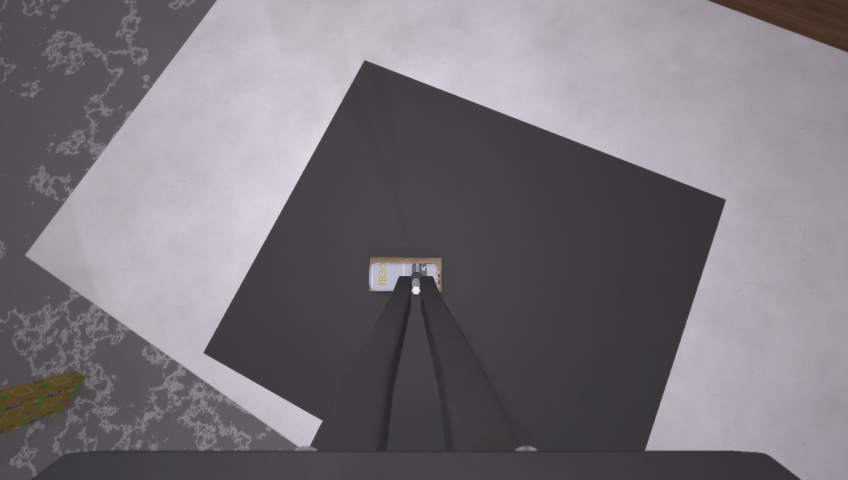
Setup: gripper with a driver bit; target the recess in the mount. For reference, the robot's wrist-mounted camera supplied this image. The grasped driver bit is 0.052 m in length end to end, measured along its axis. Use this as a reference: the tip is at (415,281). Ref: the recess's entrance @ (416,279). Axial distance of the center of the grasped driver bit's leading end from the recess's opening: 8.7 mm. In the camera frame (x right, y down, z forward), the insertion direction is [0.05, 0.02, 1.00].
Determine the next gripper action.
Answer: Swing the driver bit's rear end 3.0 degrees to the left and 2.5 degrees toward the bottom of the picture, pivoting on its tip. Turn it 21.4 degrees clockwise, as seen from its rear end. Then slide it straight in.
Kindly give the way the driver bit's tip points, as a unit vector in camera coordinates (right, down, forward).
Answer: [0.00, 0.06, 1.00]
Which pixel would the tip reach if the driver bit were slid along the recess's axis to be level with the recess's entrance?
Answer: (416,279)
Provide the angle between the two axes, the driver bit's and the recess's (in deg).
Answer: 3.9
